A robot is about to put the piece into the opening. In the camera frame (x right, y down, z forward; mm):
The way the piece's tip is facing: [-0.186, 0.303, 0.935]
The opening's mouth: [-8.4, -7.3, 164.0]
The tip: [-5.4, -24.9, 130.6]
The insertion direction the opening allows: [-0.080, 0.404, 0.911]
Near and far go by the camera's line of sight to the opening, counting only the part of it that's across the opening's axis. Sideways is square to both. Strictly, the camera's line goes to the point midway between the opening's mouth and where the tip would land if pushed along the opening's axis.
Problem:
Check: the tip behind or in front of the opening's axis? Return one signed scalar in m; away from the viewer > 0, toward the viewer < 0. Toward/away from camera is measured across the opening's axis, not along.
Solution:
+0.003
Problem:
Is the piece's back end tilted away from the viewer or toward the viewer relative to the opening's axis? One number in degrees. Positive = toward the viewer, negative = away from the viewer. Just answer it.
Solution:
+5.6
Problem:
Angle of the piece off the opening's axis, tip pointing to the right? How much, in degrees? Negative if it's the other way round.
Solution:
-6.4
